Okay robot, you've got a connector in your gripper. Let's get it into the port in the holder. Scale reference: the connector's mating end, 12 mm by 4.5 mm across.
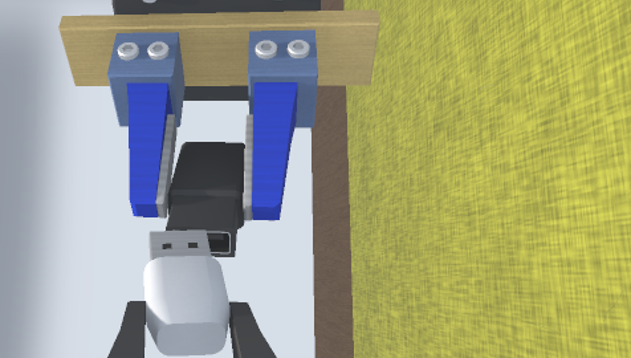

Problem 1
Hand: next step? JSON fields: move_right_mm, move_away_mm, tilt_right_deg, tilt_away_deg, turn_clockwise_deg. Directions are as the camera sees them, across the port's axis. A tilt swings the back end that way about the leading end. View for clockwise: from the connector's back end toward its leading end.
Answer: {"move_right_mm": 4.9, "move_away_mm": 0.7, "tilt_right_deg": -12, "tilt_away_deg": -1, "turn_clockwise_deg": -3}
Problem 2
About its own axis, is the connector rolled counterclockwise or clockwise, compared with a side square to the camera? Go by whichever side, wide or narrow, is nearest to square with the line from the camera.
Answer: Clockwise
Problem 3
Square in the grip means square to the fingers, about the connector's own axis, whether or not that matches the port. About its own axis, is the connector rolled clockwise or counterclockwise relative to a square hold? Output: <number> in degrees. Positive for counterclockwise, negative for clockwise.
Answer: 0
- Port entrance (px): (200, 241)
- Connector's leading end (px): (177, 238)
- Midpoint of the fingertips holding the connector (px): (187, 309)
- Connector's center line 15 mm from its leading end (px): (183, 284)
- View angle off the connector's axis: 35°
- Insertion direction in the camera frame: [0.14, -0.35, 0.92]
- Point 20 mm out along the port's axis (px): (190, 299)
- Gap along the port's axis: 2 mm
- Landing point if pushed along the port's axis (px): (178, 234)
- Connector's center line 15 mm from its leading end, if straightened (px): (168, 280)
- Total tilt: 12°
